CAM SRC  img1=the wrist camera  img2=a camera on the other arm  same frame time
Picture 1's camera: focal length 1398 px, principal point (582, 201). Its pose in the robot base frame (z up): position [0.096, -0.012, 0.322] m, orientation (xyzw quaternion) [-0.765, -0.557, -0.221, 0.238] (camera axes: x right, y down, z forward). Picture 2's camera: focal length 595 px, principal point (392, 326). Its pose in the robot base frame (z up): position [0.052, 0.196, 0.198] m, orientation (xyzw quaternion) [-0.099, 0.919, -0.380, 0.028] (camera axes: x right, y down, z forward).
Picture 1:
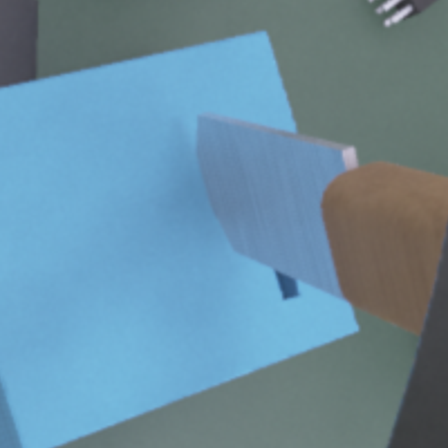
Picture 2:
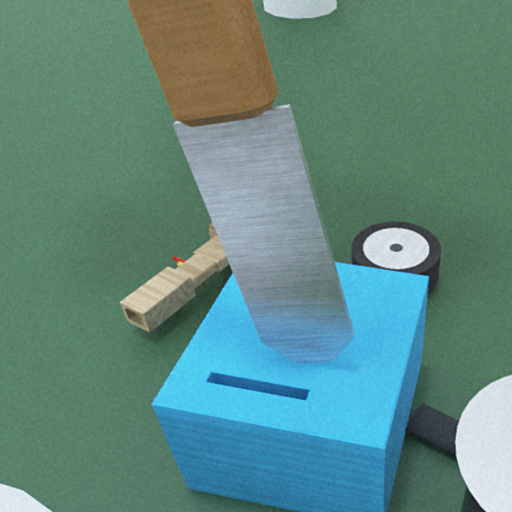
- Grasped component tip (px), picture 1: (205, 177)
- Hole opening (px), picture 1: (270, 228)
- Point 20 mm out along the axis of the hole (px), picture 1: (318, 217)
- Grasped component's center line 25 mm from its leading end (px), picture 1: (257, 195)
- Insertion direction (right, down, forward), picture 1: [-0.60, 0.12, 0.79]
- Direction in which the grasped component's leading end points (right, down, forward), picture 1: [-0.57, -0.14, 0.81]
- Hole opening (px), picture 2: (257, 385)
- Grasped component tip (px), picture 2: (315, 360)
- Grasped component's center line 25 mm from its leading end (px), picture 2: (289, 284)
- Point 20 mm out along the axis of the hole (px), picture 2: (246, 332)
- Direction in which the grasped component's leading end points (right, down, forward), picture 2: [0.18, 0.79, 0.59]
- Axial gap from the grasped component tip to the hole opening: 2 mm
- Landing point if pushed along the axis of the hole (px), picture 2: (315, 365)
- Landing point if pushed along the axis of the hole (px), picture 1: (201, 178)
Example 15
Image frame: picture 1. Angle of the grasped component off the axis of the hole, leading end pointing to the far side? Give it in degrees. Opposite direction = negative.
+6
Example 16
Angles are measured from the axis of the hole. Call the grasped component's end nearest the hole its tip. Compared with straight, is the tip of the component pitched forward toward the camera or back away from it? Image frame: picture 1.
The tip is pitched back away from the camera.
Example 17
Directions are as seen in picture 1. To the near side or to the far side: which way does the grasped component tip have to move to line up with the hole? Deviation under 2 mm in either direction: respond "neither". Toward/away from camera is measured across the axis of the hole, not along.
Far side
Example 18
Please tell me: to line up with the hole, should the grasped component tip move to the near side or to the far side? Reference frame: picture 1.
Far side
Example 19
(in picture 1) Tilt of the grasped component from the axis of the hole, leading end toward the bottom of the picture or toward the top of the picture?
Up
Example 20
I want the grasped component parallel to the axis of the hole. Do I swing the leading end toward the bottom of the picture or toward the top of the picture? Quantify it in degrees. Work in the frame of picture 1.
14 deg down
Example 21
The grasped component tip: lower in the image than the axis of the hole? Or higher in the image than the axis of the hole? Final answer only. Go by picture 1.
Higher
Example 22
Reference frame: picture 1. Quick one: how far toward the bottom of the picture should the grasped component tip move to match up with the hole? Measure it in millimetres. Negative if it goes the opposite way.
+13
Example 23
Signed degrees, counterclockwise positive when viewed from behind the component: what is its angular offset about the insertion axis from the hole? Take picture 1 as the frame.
+3
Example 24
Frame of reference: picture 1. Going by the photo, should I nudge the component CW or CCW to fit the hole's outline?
Nudge it 3° CW.
